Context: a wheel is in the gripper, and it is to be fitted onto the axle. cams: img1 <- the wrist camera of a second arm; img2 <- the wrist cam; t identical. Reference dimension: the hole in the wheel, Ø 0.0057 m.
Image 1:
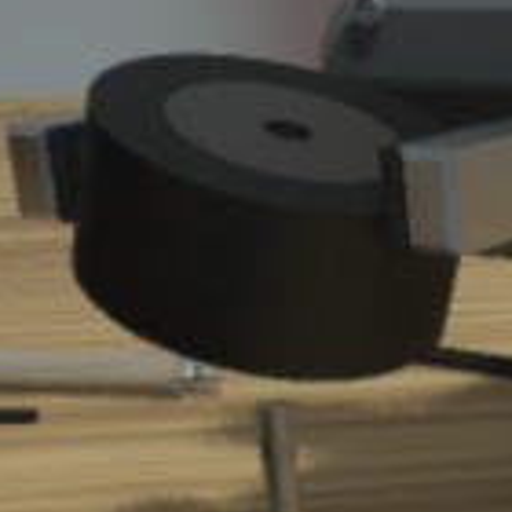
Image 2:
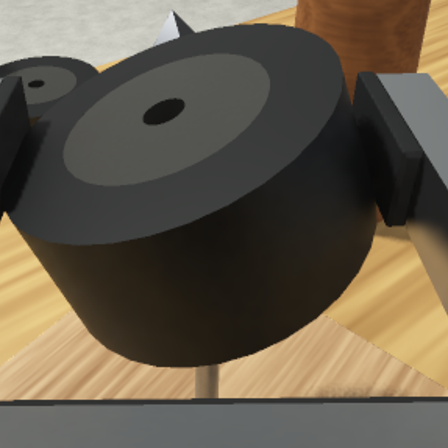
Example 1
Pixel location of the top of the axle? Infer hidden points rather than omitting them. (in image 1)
(271, 404)

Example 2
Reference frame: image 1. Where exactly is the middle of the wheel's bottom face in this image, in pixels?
(261, 294)

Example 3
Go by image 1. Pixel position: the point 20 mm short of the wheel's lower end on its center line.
(287, 134)

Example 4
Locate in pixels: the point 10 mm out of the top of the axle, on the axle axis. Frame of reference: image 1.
(262, 322)

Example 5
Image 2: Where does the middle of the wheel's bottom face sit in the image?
(217, 228)

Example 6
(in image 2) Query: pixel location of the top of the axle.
(208, 281)

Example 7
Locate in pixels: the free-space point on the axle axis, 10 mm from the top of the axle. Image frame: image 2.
(208, 234)

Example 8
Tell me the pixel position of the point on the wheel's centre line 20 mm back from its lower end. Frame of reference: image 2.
(165, 114)

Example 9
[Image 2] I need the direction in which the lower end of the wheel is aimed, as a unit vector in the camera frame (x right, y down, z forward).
[0.35, 0.80, 0.48]

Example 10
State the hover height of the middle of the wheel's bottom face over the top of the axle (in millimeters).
13 mm

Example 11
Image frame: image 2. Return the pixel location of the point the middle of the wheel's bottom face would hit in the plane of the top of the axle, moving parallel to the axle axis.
(215, 290)

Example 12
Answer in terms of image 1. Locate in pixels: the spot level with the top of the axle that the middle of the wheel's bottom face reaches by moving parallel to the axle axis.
(273, 399)

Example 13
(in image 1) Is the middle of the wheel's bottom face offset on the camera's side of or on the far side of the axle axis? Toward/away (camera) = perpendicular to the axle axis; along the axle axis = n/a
far side

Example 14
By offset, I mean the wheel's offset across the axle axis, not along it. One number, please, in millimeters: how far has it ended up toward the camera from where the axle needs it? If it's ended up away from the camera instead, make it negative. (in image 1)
-2 mm

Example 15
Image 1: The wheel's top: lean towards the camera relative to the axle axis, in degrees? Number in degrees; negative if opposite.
14.2

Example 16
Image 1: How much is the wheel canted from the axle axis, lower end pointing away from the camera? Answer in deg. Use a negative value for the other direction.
14.2

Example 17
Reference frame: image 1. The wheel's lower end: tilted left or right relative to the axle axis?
left

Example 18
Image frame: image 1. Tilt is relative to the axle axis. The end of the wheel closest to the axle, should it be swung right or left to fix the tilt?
It should be swung right.

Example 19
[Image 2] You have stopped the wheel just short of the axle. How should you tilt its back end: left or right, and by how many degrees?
Right, 19.9°

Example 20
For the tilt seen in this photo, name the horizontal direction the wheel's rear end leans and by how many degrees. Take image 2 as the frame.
Left, 19.9°
